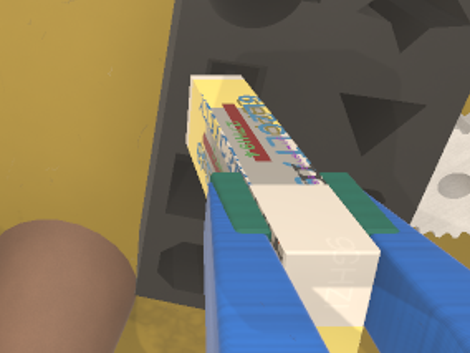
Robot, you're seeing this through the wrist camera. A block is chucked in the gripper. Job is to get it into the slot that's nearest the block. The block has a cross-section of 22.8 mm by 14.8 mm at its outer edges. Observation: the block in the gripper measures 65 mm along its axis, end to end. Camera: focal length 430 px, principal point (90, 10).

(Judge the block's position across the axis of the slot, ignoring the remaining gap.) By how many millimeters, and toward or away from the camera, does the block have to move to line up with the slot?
8.3 mm away from the camera.

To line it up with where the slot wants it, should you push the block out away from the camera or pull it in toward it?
Push out

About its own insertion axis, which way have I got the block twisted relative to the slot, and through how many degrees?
Counterclockwise, through 5 degrees.

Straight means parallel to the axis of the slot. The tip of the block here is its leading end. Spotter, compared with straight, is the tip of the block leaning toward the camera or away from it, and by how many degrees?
Away from the camera, 2°

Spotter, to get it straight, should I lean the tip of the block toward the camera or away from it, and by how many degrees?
Toward the camera, 2°

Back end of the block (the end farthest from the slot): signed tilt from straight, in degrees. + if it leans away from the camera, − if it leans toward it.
-2°

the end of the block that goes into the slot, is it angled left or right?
left

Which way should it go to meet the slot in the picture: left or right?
Right
